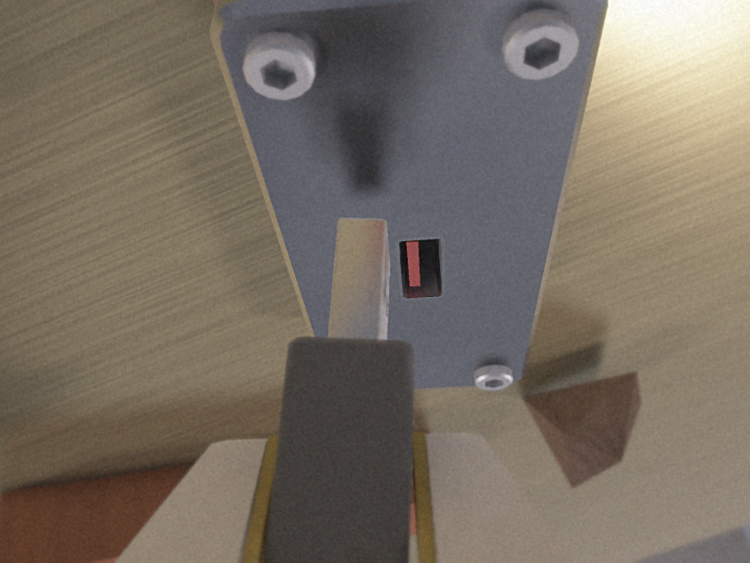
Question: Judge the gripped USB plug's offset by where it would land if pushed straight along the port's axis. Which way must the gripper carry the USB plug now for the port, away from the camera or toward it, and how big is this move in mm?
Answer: Away from the camera, 15 mm.
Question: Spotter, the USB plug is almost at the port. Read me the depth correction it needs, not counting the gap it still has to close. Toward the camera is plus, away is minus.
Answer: -15 mm
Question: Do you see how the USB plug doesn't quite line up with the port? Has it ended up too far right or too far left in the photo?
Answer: It's ended up too far left.
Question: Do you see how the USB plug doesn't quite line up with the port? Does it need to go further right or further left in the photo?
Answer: It needs to go further right.
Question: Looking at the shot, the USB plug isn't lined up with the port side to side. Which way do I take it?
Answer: Right
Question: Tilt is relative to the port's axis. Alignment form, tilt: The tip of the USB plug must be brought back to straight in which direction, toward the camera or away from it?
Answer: The tip must be brought back 13° away from the camera.
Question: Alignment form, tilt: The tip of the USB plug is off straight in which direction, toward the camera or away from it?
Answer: The tip is off straight by 13° toward the camera.
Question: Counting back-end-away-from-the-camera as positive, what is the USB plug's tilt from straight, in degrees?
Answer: 13 degrees
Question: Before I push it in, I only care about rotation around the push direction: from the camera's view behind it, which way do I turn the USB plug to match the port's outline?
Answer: Counterclockwise
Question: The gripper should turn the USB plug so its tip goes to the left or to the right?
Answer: So the tip goes to the left.
